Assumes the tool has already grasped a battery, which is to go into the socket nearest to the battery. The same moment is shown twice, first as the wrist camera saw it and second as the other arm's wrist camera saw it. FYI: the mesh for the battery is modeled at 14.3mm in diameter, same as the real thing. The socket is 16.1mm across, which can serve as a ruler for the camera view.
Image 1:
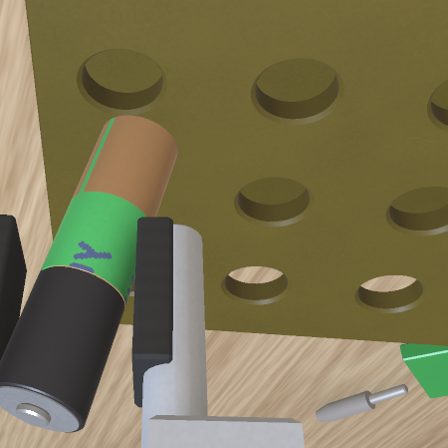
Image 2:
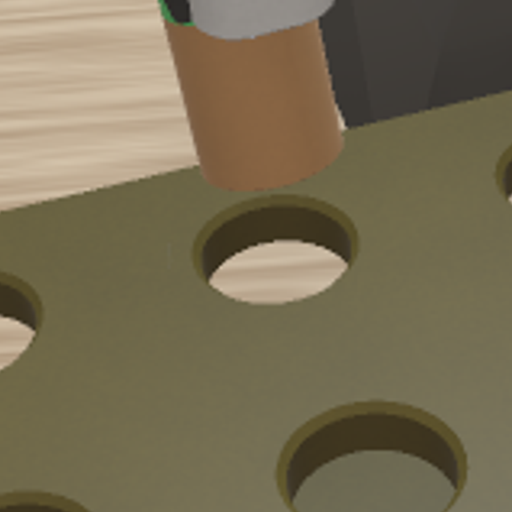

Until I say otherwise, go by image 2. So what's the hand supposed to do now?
Tilt the battery's back end 6.0° to the right and 12.2° toward the viewer, pivoting on its tip. Move the battery 0.8 mm to the left and 4.5 mm away from the viewer. Then slide it straight in.
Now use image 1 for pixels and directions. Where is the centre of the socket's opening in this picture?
[121, 83]
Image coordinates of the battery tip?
[140, 141]
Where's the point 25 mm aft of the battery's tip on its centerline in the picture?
[94, 257]
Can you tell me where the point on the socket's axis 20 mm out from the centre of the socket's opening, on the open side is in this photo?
[112, 160]
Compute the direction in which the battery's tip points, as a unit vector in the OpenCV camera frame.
[0.29, -0.70, 0.65]
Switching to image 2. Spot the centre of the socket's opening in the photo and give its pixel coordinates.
[275, 247]
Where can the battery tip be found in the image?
[272, 159]
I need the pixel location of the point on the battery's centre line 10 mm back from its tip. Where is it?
[251, 66]
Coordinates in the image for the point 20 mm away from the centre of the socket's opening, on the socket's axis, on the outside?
[257, 90]
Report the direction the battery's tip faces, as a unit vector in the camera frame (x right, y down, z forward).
[0.20, 0.84, 0.50]
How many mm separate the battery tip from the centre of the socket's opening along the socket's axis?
14.8 mm
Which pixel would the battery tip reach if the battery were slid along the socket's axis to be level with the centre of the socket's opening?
[285, 274]
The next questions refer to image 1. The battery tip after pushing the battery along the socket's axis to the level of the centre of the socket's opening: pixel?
[145, 85]
